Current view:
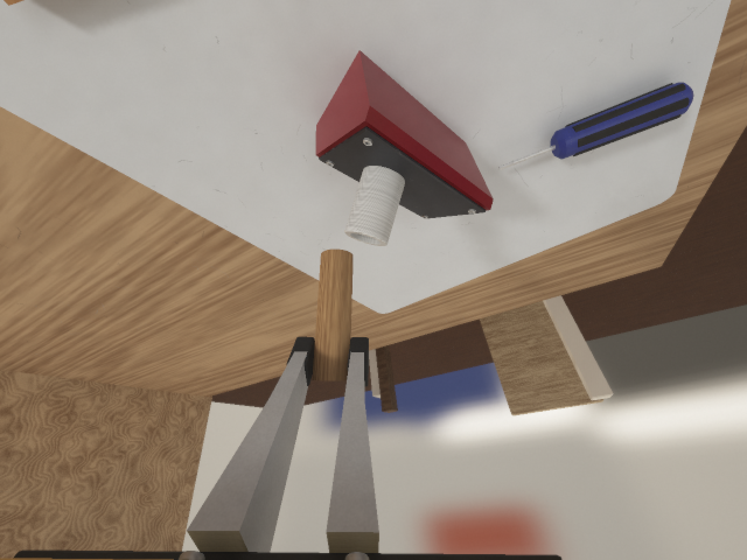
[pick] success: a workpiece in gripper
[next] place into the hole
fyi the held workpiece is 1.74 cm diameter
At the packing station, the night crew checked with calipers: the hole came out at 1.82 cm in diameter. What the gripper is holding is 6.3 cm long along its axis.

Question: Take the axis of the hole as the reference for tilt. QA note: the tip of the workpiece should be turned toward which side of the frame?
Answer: Right
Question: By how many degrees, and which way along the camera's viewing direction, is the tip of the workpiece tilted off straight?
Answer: 17° away from the camera
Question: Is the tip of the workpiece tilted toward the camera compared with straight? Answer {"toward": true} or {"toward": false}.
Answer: {"toward": false}
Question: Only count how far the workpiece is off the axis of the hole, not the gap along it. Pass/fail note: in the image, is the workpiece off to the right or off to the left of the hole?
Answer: Off to the left
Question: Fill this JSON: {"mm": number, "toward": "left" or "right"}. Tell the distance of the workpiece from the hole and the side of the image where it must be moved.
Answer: {"mm": 12.4, "toward": "right"}
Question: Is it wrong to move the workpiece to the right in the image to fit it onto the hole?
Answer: No
